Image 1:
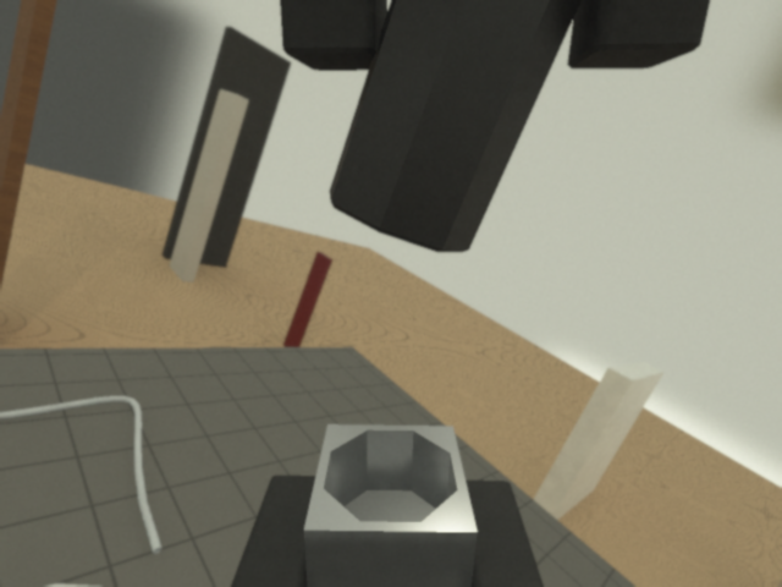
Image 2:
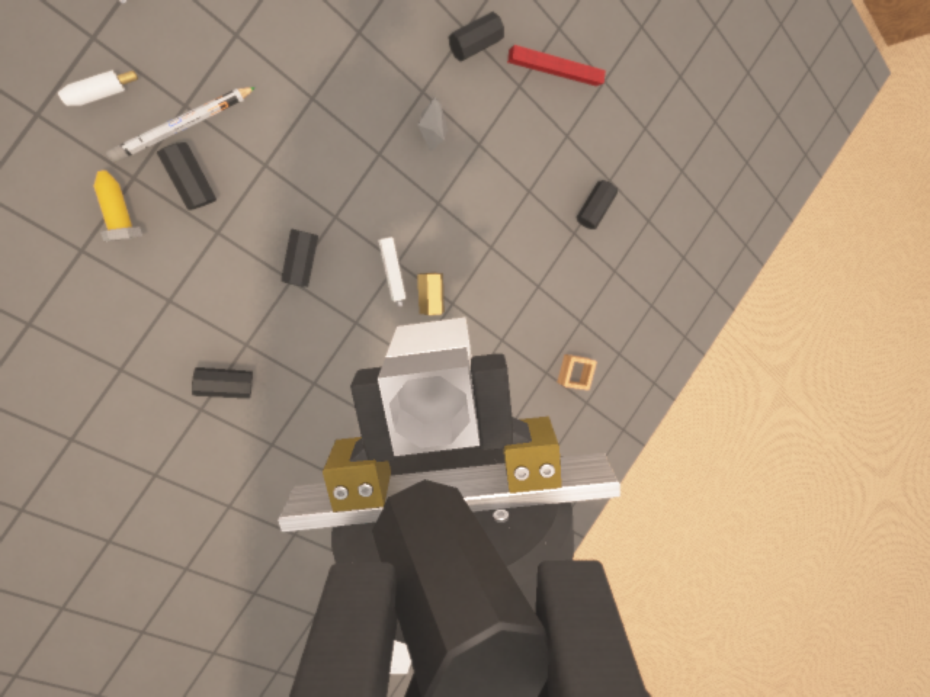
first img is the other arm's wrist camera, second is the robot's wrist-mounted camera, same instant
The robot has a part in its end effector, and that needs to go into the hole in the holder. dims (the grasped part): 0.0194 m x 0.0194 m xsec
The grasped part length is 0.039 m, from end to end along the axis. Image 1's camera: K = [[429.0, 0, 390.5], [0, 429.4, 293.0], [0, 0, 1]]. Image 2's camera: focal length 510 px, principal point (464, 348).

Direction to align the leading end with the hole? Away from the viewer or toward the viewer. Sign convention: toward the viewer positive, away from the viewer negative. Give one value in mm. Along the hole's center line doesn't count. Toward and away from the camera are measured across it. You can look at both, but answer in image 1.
-3.0

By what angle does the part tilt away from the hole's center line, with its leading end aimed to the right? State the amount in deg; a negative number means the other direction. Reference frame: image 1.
-20

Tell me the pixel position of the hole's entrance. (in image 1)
(390, 469)

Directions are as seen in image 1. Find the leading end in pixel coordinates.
(396, 224)

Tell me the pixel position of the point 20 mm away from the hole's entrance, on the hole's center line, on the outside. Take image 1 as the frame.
(392, 368)

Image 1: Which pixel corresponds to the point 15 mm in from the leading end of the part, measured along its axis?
(438, 114)

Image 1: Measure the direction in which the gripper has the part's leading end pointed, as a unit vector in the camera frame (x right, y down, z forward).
[-0.35, 0.88, 0.31]

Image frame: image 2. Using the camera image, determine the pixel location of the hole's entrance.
(429, 412)

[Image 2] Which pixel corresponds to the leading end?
(420, 521)

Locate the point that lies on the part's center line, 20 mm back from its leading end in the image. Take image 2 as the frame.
(451, 589)

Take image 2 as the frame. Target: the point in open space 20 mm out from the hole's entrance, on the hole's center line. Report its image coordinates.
(425, 449)

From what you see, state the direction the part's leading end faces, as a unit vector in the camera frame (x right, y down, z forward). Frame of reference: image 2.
[-0.35, -0.30, 0.89]

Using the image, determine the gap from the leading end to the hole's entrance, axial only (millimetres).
43.8

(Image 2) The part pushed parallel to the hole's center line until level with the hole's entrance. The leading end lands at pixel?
(431, 421)

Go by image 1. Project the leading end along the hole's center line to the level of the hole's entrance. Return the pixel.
(390, 482)

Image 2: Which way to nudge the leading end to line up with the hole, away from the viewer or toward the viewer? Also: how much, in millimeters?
2.9 mm toward
